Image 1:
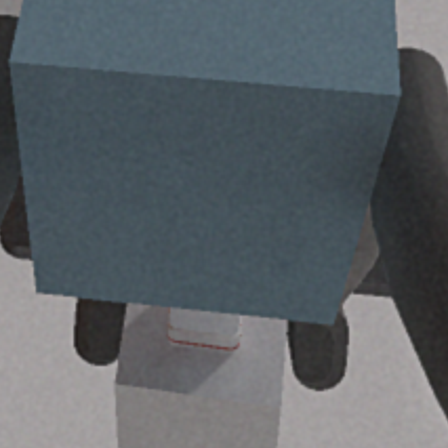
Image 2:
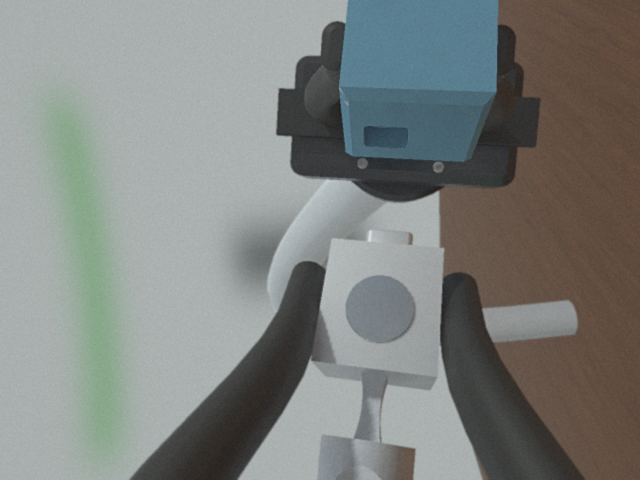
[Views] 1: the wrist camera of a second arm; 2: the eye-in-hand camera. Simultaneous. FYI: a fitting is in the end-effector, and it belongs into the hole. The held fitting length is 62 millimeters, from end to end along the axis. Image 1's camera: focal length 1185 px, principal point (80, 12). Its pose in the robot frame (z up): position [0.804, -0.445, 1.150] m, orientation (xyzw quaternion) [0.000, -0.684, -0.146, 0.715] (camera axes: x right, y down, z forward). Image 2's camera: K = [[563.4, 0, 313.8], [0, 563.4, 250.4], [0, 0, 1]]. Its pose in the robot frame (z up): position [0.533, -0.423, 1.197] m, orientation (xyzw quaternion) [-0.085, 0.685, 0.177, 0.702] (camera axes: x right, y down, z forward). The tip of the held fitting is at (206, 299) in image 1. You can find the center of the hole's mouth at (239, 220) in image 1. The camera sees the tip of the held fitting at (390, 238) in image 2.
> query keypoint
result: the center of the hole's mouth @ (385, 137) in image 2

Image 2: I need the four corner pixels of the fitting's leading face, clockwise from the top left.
(368, 228), (412, 232), (411, 247), (370, 243)
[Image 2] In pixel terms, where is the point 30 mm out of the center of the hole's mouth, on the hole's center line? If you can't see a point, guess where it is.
(377, 255)
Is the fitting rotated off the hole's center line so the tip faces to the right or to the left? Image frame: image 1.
Left
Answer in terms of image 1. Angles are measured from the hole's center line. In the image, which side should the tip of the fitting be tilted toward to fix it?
Right
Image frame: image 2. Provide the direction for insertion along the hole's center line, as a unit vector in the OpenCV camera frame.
[0.10, -0.96, 0.27]
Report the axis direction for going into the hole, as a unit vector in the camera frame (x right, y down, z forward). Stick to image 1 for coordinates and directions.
[-0.03, -0.66, -0.75]
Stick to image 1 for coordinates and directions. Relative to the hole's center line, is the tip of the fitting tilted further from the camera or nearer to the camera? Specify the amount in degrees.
3° nearer
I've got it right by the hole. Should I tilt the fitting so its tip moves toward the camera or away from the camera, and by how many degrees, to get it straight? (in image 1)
Tip away from the camera, 3°
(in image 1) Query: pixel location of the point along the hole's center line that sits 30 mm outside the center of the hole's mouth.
(223, 334)
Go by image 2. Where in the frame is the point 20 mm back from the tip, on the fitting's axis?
(380, 325)
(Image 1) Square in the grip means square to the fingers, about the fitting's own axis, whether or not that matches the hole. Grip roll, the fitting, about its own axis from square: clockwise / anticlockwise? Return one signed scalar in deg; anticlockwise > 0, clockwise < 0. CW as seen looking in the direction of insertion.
3
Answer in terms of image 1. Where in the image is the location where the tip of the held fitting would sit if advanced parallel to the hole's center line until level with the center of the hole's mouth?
(218, 195)
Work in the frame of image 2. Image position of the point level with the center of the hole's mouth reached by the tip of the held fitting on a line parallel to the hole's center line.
(397, 131)
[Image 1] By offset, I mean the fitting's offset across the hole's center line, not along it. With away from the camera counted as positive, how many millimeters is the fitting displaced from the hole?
3.1 mm
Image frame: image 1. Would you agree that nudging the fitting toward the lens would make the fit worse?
No
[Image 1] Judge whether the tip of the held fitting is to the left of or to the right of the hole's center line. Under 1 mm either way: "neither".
Left
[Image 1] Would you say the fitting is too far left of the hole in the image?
Yes
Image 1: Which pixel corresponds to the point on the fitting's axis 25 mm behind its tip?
(204, 368)
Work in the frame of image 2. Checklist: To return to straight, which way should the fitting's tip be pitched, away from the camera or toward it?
The tip should be pitched 3° toward the camera.
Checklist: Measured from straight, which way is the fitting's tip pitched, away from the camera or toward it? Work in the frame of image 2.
The tip is pitched 3° away from the camera.
